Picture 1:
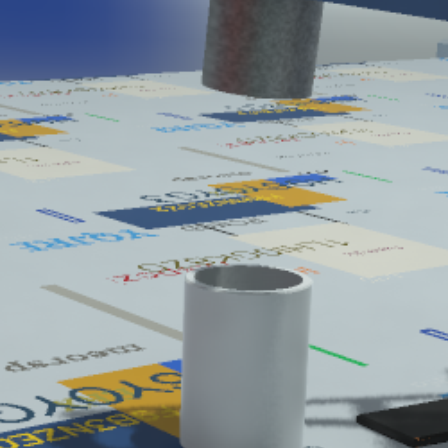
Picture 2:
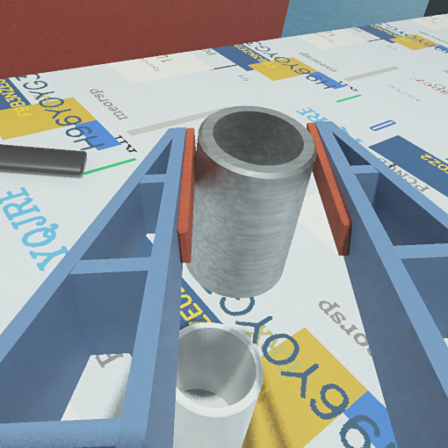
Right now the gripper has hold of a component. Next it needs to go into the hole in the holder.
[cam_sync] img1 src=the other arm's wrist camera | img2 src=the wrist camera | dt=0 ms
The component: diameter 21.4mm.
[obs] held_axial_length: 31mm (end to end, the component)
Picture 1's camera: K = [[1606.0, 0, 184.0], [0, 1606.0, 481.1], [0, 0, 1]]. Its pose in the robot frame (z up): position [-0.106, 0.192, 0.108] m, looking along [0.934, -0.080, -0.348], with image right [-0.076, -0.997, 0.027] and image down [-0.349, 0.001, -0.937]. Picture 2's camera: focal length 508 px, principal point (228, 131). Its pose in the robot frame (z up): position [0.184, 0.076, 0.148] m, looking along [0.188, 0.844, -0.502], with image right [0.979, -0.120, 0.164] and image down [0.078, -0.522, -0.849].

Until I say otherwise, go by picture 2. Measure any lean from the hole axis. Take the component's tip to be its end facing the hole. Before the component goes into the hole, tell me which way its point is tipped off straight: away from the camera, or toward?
Away
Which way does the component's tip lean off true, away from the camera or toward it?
Away
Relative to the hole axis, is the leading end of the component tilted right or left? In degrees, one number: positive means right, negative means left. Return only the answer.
1
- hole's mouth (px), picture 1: (248, 277)
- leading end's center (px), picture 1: (256, 88)
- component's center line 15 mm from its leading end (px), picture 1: (266, 8)
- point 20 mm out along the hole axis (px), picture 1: (252, 177)
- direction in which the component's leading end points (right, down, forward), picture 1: [-0.10, 0.92, 0.38]
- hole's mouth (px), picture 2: (213, 364)
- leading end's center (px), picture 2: (234, 255)
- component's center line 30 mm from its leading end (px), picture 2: (257, 142)
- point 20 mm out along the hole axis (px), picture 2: (226, 310)
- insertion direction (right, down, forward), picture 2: [-0.16, 0.85, 0.50]
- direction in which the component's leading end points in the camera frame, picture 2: [-0.13, 0.81, 0.57]
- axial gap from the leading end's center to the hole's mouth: 37.2 mm
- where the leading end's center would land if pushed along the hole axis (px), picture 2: (209, 364)
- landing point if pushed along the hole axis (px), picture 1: (248, 278)
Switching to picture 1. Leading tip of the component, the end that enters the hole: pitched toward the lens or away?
Away
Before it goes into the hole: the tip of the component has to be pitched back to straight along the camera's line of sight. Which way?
Toward the lens
